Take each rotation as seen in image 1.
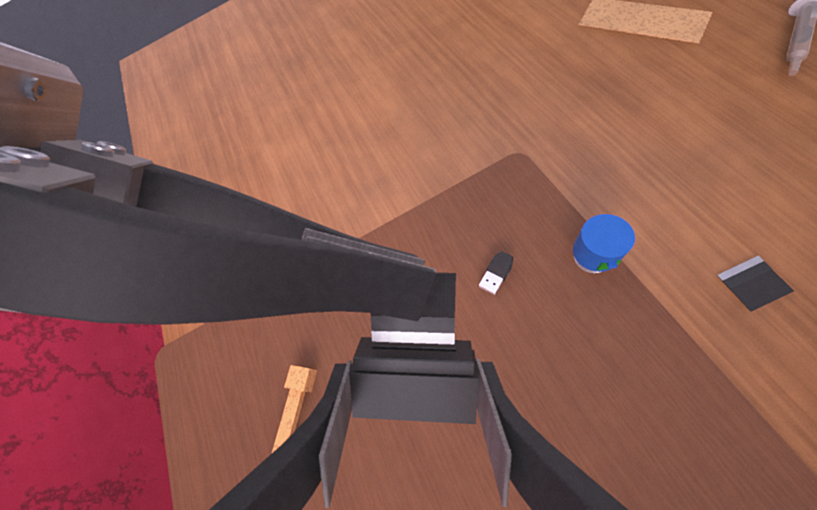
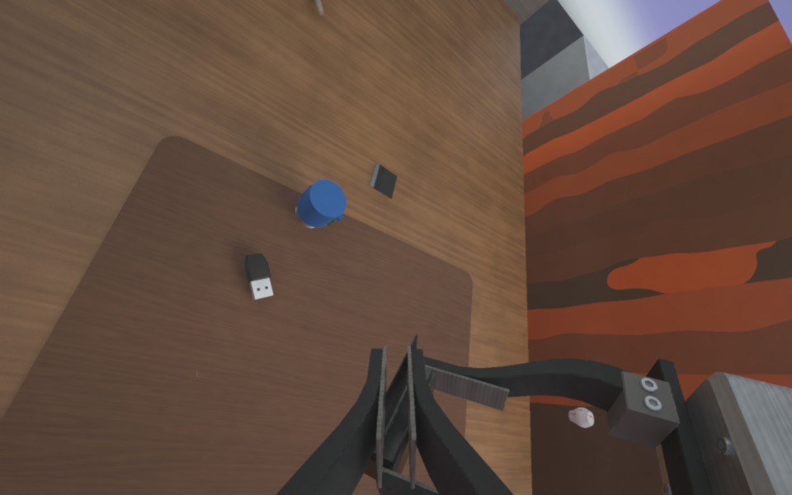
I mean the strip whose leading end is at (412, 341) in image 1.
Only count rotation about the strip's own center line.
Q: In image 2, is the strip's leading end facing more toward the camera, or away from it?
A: Away
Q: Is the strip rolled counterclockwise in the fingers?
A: No
